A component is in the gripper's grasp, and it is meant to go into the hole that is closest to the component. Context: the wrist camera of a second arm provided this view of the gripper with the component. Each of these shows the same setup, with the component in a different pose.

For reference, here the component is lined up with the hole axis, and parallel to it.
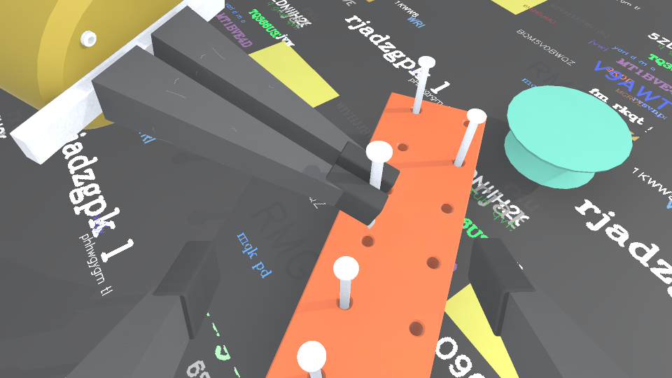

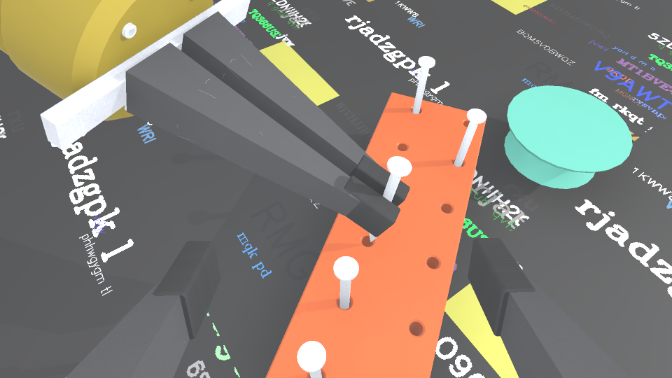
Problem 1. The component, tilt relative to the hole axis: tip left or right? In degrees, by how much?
left, 7°
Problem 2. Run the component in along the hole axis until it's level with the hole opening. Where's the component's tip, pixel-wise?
(370, 243)
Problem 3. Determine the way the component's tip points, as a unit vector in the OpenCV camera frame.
[-0.14, 0.63, 0.77]

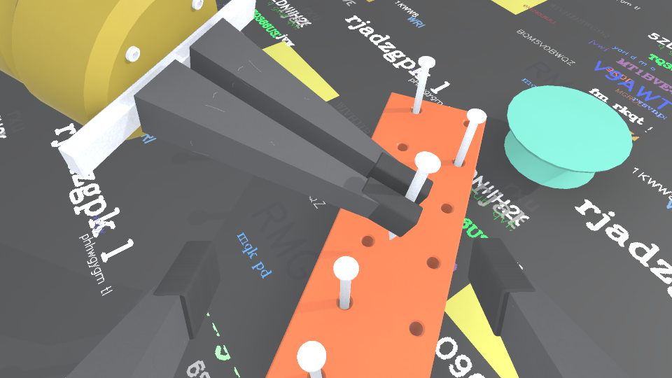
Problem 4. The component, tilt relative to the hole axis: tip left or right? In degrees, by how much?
left, 8°
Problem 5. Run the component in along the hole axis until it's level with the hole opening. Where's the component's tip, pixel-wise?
(388, 248)
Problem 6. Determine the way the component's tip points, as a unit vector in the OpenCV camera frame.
[-0.16, 0.62, 0.77]

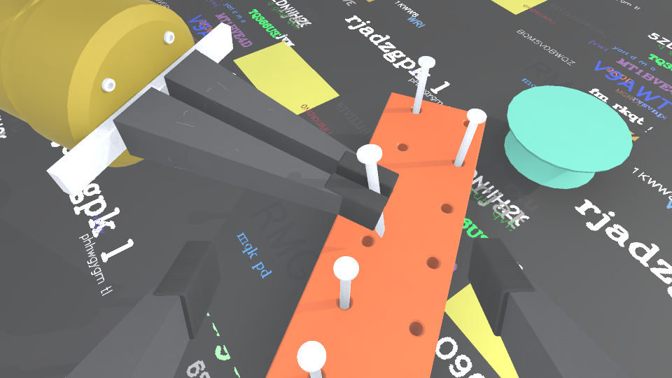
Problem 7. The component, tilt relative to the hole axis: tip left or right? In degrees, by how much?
right, 10°
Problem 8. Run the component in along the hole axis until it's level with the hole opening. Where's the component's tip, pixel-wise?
(379, 244)
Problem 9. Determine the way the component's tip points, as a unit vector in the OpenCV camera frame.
[0.15, 0.66, 0.74]

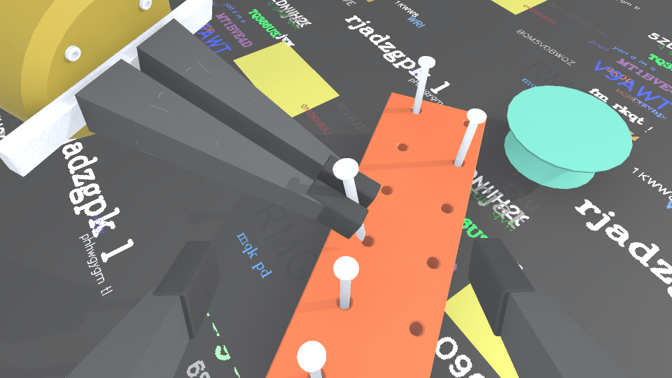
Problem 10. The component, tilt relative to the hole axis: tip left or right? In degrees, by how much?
right, 9°
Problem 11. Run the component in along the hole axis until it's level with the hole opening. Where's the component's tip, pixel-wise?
(361, 245)
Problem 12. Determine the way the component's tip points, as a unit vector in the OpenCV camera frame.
[0.15, 0.59, 0.79]

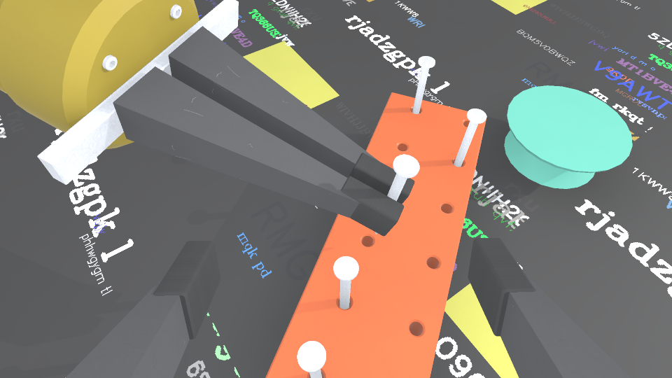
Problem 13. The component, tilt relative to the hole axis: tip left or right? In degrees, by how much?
left, 7°
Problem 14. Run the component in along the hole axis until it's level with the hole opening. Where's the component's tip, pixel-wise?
(374, 243)
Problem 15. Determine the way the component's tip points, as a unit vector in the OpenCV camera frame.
[-0.12, 0.54, 0.83]

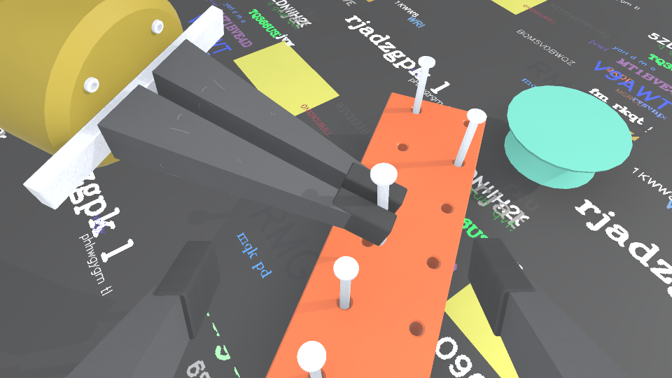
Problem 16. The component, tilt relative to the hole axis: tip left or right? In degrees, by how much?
right, 4°
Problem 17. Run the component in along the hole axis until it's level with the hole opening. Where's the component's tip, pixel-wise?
(379, 253)
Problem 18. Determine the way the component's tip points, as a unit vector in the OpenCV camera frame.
[0.06, 0.58, 0.81]

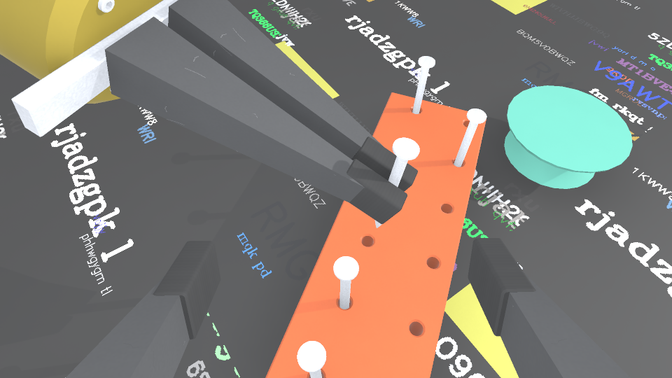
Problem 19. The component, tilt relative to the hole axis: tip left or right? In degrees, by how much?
left, 6°
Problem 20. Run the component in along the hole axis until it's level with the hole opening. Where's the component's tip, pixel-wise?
(374, 243)
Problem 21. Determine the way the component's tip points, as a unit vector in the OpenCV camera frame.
[-0.12, 0.59, 0.80]
